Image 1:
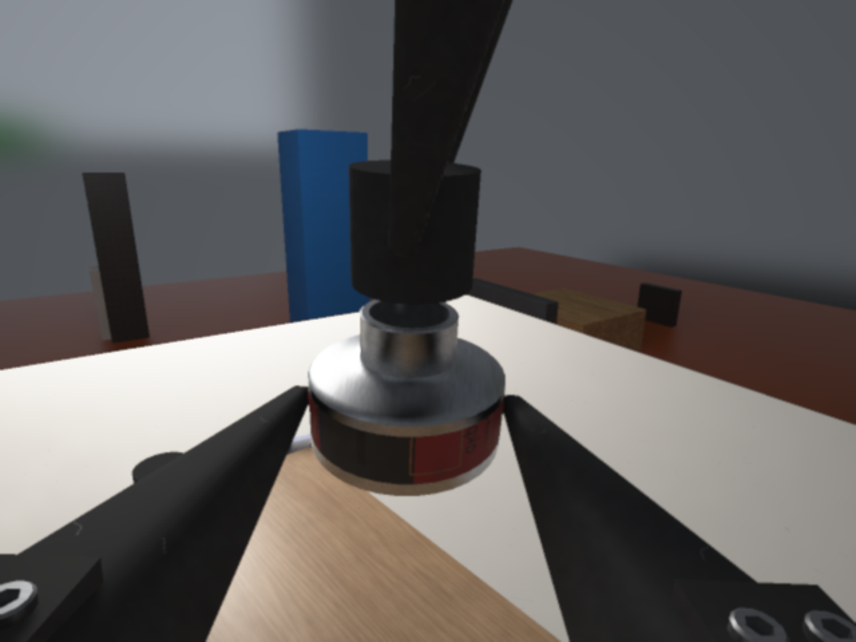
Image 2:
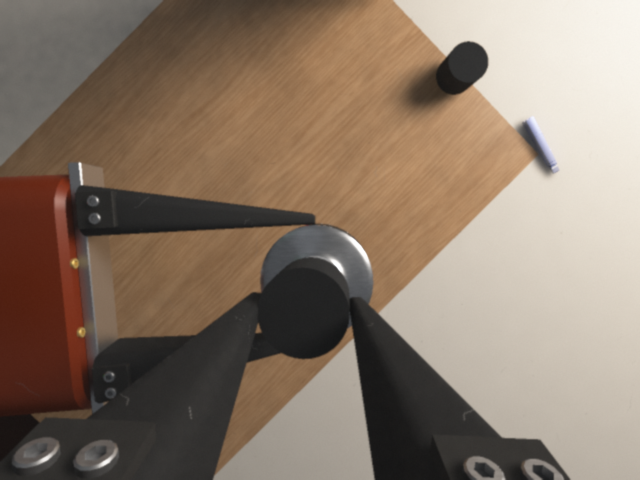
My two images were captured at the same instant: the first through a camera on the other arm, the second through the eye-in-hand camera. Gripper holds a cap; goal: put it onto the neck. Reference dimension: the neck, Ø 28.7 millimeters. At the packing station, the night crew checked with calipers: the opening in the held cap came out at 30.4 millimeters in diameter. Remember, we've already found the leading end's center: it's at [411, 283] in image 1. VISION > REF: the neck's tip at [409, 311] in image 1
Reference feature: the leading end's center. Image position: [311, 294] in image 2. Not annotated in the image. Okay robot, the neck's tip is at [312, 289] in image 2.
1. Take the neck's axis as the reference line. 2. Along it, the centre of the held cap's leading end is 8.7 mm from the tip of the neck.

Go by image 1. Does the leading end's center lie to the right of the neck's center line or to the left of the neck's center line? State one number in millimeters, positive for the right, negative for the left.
+0.4
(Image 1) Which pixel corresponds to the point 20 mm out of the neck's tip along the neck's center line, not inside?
[411, 243]
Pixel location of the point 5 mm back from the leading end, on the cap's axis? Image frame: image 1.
[412, 266]
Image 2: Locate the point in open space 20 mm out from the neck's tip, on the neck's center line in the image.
[308, 299]
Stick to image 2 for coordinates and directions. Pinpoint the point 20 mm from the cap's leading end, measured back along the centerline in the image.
[306, 305]
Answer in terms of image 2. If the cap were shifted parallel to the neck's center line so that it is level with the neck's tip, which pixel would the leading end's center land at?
[312, 290]
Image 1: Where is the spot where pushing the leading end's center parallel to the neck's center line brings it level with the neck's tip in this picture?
[410, 311]
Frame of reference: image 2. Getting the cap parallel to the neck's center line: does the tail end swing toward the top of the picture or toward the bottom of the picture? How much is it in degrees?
0°
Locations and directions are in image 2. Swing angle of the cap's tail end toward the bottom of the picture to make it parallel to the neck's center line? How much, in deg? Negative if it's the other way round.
0
